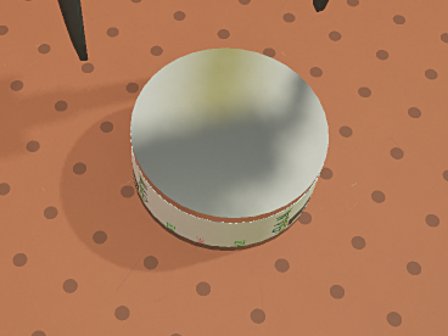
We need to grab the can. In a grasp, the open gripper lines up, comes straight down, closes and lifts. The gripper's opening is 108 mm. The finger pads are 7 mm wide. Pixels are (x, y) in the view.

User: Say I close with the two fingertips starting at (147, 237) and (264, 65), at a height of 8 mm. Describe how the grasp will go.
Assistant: It's held firmly, and lifts cleanly.
